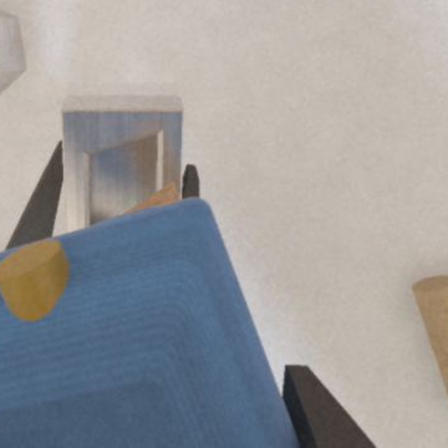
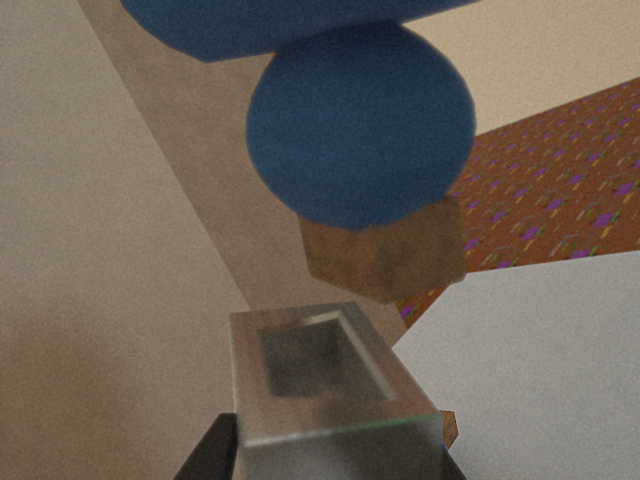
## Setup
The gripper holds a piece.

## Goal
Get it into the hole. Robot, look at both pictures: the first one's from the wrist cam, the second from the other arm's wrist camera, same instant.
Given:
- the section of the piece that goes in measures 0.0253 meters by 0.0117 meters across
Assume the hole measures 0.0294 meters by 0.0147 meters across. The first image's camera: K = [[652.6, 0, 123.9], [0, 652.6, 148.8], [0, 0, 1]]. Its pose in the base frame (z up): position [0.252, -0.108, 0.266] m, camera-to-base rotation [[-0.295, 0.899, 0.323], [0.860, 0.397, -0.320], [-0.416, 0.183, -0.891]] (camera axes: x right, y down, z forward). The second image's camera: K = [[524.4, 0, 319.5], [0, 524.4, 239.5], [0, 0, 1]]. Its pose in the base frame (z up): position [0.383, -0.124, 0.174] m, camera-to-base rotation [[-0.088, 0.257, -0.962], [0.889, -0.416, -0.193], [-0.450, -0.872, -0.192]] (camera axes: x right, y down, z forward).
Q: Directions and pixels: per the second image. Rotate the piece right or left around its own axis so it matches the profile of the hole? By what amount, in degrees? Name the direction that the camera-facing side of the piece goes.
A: left, 21 degrees
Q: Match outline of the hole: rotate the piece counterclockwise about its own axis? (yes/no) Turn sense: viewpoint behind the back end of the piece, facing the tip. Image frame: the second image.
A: no
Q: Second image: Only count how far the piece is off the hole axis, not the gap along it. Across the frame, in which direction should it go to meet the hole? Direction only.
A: left
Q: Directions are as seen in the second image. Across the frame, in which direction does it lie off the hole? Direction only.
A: right
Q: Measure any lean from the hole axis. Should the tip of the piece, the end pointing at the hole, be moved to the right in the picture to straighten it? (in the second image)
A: No
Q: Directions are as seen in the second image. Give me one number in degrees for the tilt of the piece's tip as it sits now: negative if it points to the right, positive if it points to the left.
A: -9°
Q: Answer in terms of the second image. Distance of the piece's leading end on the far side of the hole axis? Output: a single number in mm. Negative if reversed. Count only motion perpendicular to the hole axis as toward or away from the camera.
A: -1
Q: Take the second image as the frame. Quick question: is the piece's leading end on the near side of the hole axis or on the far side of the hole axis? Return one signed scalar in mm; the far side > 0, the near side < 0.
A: -1
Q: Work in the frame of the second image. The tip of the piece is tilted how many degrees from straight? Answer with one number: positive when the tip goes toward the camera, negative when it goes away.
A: -2°
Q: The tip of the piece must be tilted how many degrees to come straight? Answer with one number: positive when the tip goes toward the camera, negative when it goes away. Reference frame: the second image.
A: +2°
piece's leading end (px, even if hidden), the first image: (167, 243)
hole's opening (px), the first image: (123, 200)
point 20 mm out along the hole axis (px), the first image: (122, 244)
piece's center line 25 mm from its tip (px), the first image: (151, 315)
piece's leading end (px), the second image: (375, 276)
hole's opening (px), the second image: (314, 353)
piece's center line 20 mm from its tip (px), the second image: (352, 143)
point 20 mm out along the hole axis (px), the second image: (311, 230)
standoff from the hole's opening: 13 mm
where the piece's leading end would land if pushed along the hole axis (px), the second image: (374, 356)
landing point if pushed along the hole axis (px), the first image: (164, 215)
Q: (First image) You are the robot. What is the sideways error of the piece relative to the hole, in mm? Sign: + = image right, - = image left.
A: +9 mm
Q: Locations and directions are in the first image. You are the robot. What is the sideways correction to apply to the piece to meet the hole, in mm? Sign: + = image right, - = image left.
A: -9 mm
